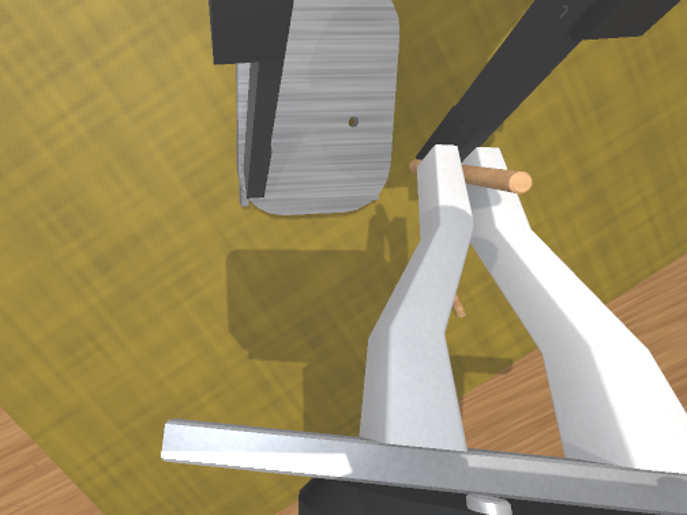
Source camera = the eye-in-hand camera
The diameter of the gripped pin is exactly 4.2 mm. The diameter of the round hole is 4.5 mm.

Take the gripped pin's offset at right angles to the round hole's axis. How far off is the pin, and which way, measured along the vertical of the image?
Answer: 11 mm toward the bottom
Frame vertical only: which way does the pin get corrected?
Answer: Toward the top
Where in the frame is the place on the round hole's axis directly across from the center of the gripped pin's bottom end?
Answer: (427, 132)
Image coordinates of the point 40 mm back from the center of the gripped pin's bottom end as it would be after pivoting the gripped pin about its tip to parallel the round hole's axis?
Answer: (527, 198)
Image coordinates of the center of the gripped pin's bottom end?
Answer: (415, 166)
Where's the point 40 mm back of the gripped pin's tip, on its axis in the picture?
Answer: (495, 178)
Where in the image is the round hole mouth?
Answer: (353, 121)
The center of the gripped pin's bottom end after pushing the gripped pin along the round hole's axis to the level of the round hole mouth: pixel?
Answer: (345, 146)
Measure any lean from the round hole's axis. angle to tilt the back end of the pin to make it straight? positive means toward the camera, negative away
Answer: -11°
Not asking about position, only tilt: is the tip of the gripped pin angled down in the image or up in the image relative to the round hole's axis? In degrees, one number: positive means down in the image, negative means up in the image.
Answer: +4
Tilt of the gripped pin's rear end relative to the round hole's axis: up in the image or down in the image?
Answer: Up
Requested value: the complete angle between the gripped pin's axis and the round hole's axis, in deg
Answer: 12°
